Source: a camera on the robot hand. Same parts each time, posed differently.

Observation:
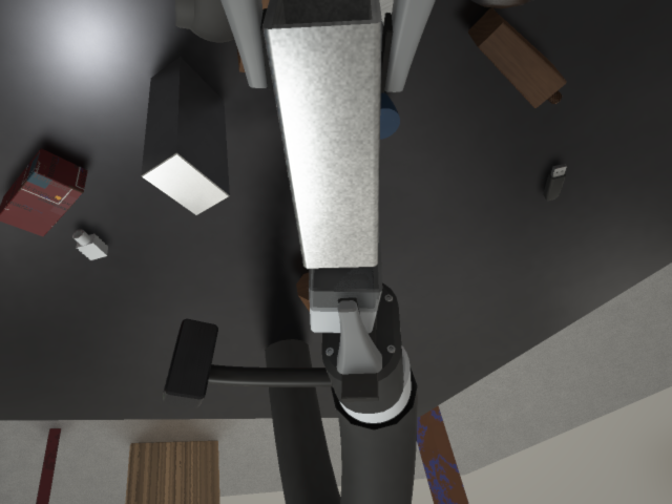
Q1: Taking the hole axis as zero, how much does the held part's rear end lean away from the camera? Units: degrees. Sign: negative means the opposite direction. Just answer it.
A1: 9.3
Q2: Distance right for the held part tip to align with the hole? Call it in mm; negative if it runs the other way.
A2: 3
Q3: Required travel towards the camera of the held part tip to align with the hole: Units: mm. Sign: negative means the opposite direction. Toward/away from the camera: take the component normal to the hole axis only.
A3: -8
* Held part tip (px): (340, 239)
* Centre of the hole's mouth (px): (345, 259)

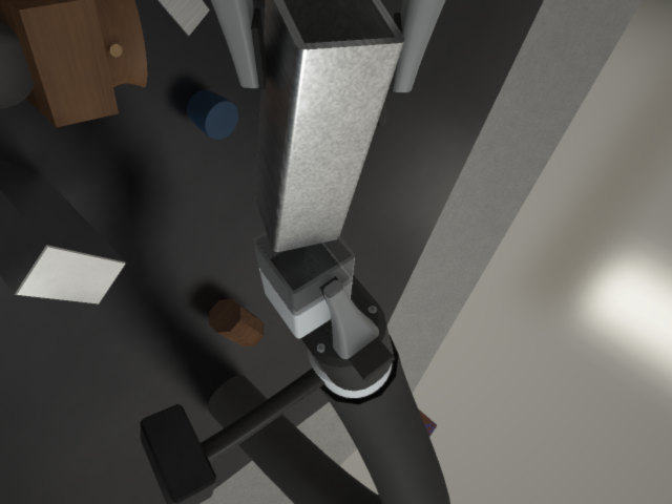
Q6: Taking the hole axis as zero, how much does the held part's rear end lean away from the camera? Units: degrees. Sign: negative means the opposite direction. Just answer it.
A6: -1.1
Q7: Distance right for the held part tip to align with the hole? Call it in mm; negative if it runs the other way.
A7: 2
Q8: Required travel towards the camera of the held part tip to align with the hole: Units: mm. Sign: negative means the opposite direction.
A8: 8
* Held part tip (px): (297, 217)
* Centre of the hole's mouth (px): (303, 248)

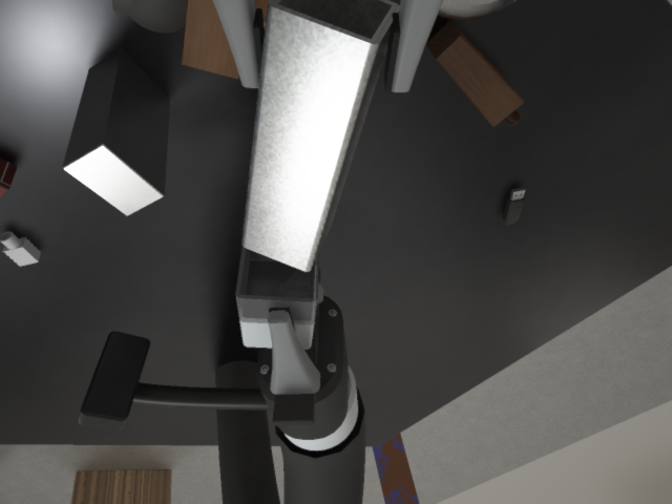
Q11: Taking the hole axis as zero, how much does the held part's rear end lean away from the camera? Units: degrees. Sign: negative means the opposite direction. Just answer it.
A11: 5.0
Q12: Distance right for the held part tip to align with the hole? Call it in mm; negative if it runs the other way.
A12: -3
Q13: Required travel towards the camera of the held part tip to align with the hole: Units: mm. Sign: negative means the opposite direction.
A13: 6
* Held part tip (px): (288, 234)
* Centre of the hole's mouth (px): (279, 265)

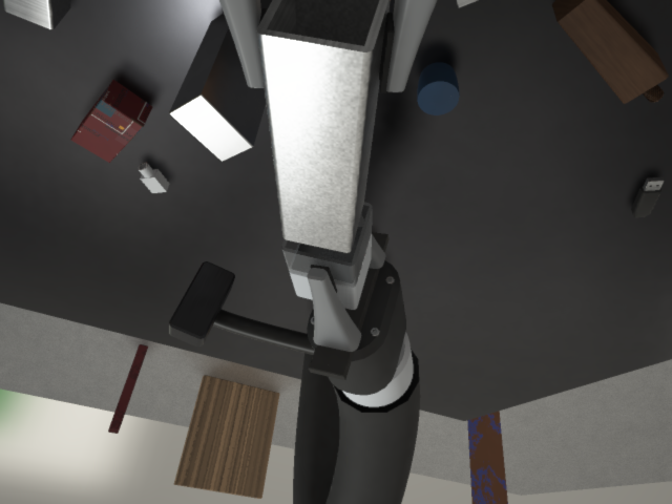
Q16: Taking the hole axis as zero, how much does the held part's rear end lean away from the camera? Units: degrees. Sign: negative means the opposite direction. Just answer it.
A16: 1.8
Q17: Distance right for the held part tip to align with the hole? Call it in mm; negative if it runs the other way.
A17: 1
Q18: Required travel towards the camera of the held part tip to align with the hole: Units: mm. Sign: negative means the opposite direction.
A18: -2
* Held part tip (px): (324, 218)
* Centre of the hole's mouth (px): (327, 226)

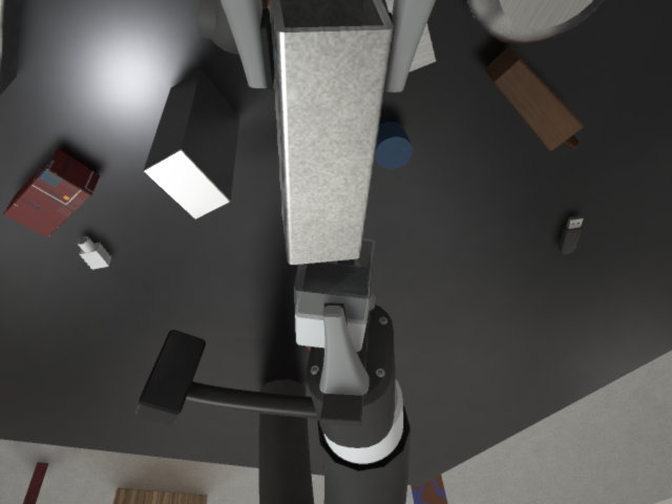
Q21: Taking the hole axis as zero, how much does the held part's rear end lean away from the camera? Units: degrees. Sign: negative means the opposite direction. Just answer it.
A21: 0.0
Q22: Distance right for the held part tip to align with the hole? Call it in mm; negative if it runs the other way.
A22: 8
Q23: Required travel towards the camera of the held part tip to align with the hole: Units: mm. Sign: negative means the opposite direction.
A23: 0
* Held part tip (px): (319, 233)
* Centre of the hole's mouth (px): (336, 263)

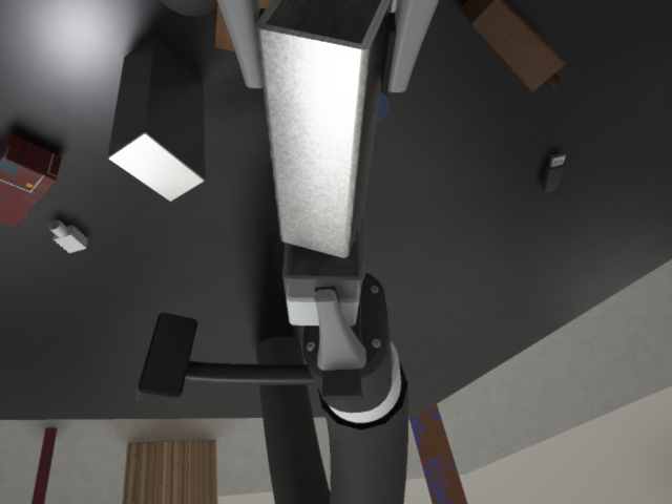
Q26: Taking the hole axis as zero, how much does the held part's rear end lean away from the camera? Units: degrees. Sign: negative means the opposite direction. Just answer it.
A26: 1.8
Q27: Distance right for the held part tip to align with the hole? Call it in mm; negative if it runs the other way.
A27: 0
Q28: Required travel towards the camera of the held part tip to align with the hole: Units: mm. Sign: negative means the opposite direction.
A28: 6
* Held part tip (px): (323, 222)
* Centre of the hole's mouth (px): (323, 245)

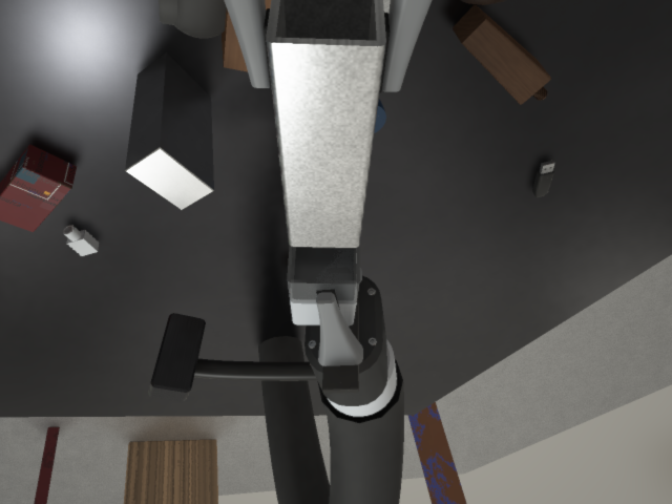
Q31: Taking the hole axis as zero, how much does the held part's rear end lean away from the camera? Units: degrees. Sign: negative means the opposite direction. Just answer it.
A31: 0.0
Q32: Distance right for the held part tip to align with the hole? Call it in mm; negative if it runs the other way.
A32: 0
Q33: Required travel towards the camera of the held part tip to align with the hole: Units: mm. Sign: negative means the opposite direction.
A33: 0
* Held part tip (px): (324, 218)
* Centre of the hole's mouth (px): (324, 252)

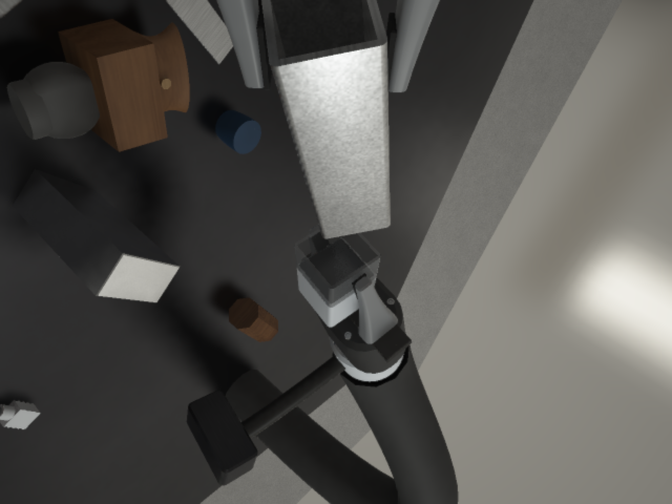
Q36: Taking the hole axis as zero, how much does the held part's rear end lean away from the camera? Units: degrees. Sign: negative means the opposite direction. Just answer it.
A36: -6.7
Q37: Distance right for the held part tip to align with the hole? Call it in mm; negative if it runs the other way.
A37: -5
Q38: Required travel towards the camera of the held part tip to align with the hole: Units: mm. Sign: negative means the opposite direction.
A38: -5
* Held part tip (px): (350, 203)
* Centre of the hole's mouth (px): (337, 250)
